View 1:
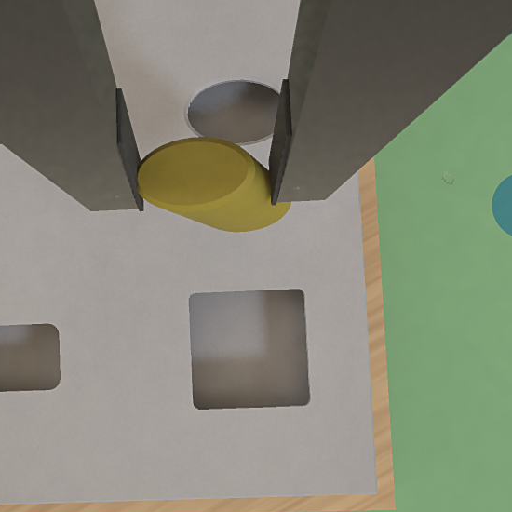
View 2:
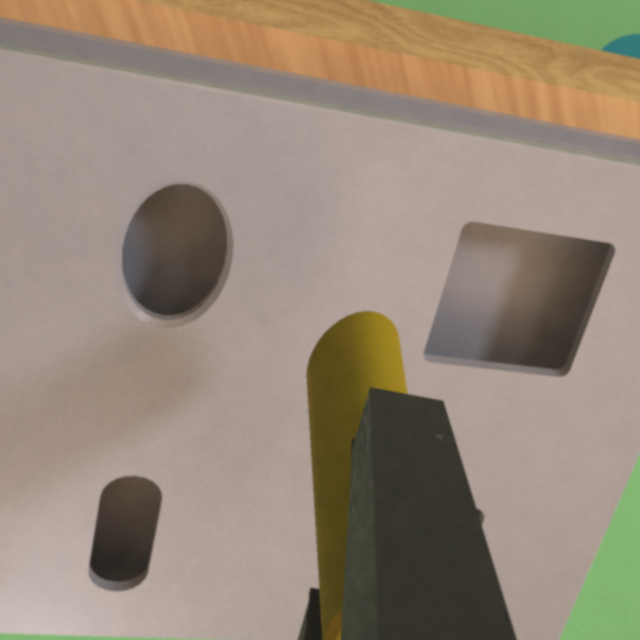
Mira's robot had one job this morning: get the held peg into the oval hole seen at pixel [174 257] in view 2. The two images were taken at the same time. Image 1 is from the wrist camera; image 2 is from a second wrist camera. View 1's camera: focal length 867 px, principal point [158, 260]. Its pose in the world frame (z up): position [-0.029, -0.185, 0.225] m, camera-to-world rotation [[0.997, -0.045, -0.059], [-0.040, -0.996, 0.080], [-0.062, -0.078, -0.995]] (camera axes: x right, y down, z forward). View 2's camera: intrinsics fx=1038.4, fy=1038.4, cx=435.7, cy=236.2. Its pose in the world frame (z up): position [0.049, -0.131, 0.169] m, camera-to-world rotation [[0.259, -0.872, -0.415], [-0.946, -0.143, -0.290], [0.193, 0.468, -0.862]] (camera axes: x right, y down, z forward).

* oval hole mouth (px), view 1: [237, 110]
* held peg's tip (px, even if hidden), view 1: [243, 202]
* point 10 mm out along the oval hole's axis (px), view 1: [238, 98]
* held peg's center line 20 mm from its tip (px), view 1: [219, 189]
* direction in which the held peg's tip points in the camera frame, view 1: [0.30, 0.05, 0.95]
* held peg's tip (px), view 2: [352, 357]
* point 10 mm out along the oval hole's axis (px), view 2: [172, 294]
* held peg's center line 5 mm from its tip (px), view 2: [355, 387]
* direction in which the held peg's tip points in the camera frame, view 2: [-0.14, -0.66, 0.74]
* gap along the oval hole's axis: 19.1 mm
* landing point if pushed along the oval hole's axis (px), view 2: [335, 282]
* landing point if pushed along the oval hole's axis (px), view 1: [240, 215]
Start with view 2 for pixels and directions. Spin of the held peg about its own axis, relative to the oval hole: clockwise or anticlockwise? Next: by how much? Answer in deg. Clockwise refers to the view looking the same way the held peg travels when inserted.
0°
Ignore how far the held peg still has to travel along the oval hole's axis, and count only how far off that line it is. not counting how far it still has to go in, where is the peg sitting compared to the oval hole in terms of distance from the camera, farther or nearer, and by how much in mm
farther, 6.5 mm
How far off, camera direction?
6.5 mm too far from the camera.
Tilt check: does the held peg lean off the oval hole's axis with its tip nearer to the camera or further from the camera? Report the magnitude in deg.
13° nearer
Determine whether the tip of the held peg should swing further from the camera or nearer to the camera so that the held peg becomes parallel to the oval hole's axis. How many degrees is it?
13° further
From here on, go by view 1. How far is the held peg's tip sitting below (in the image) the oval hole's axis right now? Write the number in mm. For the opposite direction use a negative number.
22.9
